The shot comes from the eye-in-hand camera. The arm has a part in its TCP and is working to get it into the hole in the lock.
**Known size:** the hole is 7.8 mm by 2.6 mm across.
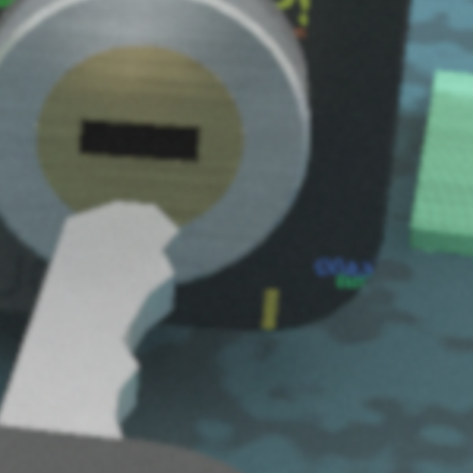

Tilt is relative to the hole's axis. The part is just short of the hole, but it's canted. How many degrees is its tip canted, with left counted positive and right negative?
-6°
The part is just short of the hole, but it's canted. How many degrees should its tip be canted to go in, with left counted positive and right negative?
+6°
